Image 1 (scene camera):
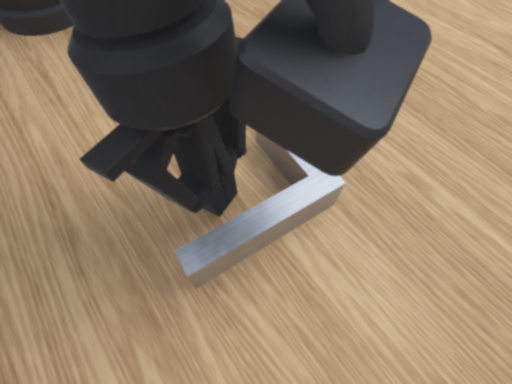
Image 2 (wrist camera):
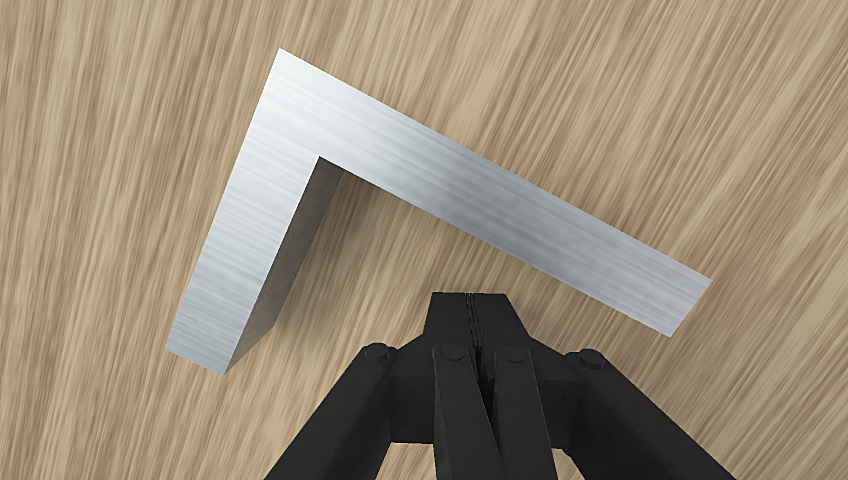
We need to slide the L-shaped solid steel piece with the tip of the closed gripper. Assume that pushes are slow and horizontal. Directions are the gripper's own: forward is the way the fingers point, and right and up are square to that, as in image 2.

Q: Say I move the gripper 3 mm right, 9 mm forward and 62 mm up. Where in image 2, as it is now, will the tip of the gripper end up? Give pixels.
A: (491, 86)

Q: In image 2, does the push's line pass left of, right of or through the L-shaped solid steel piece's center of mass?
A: Right of it

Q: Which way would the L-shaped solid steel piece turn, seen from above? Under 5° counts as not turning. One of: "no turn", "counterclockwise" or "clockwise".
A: counterclockwise
